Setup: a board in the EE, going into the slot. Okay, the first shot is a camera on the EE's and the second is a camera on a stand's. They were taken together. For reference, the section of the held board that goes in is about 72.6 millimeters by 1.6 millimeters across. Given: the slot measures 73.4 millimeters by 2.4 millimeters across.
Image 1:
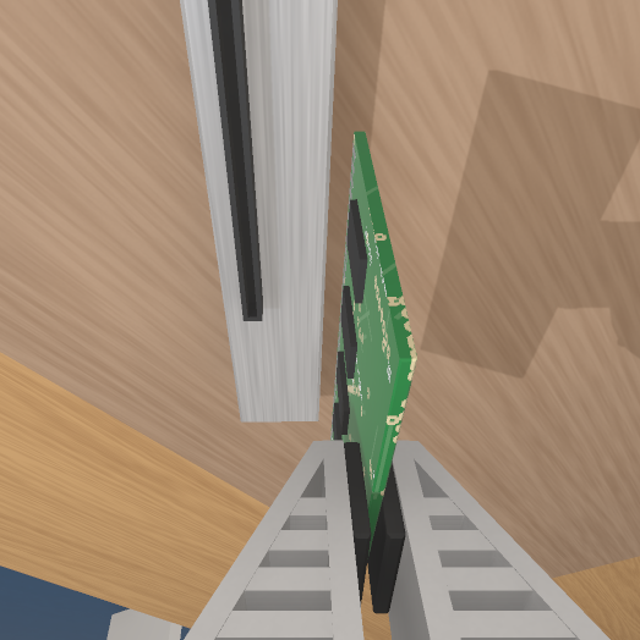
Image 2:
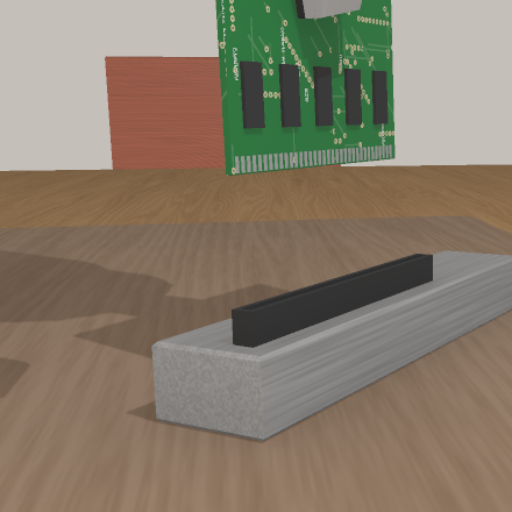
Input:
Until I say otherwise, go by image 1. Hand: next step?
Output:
Move the board 20 mm left and 21 mm closer to the camera. Then slide it straight in.
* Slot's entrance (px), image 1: [238, 165]
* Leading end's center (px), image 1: [342, 330]
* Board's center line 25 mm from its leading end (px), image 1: [353, 426]
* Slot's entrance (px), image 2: [348, 277]
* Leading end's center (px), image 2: [322, 165]
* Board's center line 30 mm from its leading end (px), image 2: [317, 43]
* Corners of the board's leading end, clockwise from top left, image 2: [230, 175], [387, 158], [392, 158], [236, 175]
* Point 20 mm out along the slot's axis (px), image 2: [346, 189]
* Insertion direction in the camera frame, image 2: [0.00, 0.98, 0.19]
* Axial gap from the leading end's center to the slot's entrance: 24 mm
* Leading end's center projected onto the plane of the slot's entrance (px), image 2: [324, 258]
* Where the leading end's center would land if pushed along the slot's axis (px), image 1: [336, 260]

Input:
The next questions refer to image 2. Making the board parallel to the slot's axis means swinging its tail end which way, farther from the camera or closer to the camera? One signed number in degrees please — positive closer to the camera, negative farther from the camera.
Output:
0

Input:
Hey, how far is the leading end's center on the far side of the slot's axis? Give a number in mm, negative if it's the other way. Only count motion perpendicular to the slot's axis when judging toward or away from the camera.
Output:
28

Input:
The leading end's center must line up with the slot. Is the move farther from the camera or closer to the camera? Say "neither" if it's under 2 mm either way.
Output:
Closer
